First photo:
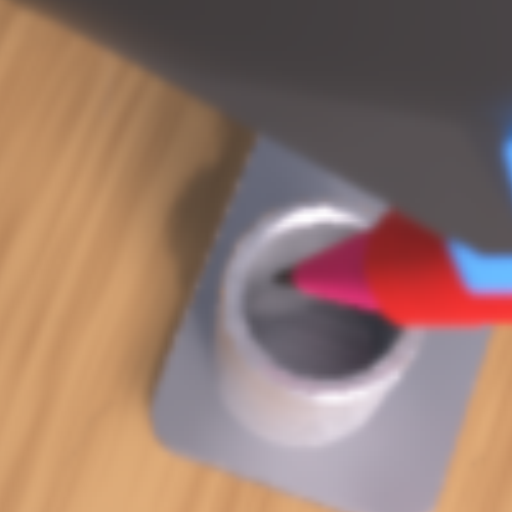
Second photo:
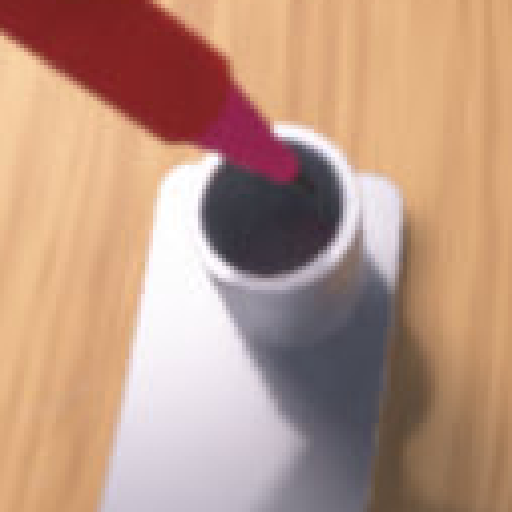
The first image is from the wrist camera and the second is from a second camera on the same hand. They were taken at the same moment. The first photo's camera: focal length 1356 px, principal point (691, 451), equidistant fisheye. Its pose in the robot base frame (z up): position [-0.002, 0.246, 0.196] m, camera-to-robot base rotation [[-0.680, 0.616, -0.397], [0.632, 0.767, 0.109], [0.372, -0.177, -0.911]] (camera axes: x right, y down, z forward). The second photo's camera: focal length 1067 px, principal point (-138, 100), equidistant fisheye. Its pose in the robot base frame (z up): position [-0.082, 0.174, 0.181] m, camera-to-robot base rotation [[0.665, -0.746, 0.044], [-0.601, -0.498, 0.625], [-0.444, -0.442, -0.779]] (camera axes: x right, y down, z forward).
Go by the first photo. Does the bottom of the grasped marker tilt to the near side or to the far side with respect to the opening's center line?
far side
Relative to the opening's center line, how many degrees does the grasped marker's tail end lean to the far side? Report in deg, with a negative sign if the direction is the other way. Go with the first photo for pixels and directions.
-4
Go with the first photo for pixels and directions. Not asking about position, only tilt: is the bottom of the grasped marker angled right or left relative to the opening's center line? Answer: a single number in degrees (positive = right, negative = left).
-28
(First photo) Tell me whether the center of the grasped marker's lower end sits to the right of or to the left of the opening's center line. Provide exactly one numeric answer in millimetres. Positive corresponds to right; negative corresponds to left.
-6.5
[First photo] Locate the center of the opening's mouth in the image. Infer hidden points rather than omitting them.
(326, 296)
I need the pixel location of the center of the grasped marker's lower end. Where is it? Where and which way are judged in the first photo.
(276, 278)
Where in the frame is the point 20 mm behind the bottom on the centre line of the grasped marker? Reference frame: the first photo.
(369, 268)
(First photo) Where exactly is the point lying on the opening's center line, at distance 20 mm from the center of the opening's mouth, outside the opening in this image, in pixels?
(349, 244)
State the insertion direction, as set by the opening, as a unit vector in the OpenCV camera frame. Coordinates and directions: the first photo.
[-0.37, 0.18, 0.91]
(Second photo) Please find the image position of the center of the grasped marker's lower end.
(315, 190)
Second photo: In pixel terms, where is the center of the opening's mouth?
(271, 206)
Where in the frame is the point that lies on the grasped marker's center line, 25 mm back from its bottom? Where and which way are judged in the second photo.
(208, 109)
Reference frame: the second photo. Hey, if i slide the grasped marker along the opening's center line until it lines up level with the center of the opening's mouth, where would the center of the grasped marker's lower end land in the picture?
(316, 200)
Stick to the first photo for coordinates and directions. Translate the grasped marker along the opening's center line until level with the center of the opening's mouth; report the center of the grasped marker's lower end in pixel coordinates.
(273, 287)
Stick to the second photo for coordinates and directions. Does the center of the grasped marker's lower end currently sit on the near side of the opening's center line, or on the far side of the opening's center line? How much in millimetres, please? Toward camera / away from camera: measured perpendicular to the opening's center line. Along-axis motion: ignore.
near side, 0.9 mm
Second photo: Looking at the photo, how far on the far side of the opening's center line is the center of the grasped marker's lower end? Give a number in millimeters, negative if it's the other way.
-0.9
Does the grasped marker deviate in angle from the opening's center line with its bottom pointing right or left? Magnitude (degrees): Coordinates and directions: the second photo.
right, 26 deg
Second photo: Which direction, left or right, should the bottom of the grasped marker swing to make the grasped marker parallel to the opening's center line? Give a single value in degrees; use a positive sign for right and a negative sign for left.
-26
